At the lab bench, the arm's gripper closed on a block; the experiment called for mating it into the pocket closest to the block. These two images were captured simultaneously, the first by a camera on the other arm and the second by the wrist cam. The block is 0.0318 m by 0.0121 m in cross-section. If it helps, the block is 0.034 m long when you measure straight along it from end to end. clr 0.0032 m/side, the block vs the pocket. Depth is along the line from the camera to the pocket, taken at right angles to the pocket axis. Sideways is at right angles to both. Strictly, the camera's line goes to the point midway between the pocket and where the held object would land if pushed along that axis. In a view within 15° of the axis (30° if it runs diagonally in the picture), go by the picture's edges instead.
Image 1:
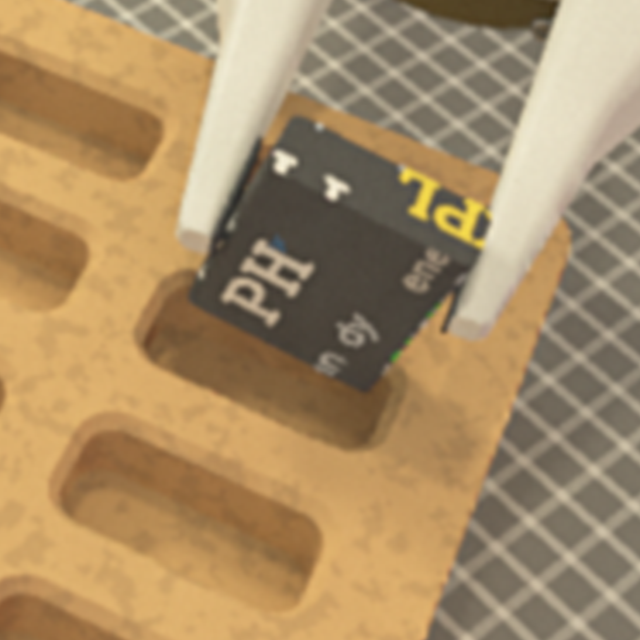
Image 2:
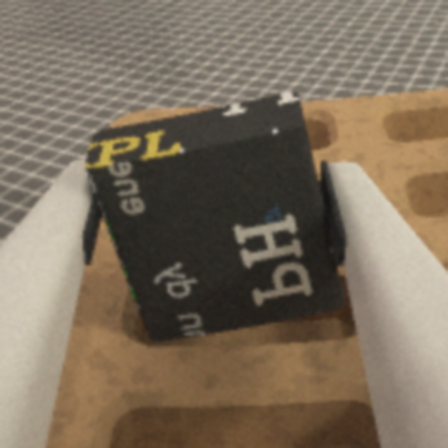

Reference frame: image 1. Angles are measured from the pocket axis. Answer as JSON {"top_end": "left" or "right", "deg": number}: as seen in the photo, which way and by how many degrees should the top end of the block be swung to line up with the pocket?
{"top_end": "left", "deg": 9}
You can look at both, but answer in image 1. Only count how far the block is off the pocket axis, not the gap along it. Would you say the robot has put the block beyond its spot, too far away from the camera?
Yes
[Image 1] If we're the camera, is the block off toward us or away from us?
away from us
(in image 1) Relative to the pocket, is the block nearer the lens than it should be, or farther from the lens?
Farther
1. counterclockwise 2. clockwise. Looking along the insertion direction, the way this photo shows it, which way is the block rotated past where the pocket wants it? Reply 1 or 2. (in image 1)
1
